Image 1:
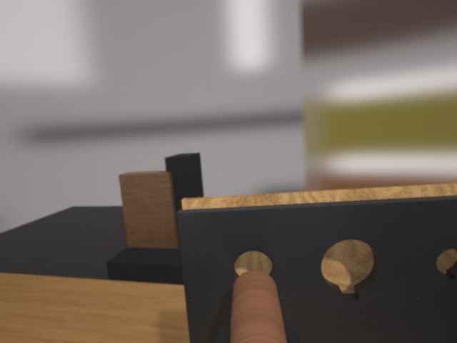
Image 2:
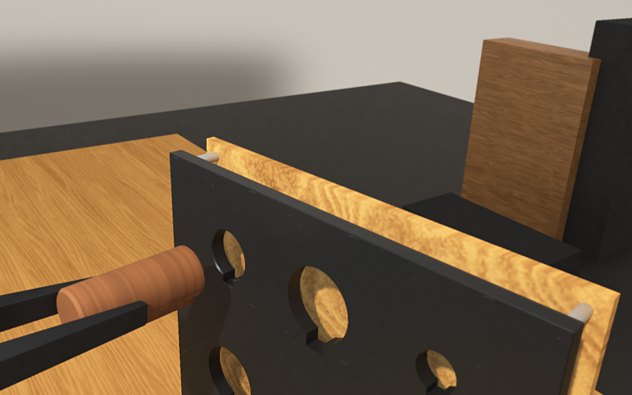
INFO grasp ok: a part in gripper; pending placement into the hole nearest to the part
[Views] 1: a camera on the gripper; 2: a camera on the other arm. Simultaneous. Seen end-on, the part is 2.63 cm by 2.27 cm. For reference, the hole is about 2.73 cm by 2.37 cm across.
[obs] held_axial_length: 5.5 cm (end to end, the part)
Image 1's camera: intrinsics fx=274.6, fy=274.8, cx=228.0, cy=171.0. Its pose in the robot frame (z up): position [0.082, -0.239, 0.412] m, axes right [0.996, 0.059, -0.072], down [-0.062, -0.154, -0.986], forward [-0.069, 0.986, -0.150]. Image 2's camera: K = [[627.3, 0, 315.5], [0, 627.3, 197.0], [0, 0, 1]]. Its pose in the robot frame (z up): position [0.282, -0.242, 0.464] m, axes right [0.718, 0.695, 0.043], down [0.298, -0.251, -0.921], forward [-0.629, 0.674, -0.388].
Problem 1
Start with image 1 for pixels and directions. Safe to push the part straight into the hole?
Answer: Yes. It's lined up and straight, so guide it straight in.
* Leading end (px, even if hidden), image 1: (254, 289)
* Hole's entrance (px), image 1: (253, 270)
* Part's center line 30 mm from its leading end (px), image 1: (257, 330)
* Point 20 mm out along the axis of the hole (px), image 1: (254, 289)
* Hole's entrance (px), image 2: (227, 255)
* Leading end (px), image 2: (190, 269)
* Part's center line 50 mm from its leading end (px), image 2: (81, 313)
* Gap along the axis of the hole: 20 mm
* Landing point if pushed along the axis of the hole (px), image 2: (227, 255)
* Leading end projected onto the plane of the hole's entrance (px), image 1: (253, 269)
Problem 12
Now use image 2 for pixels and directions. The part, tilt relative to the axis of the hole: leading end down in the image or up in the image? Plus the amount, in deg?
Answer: 0 deg
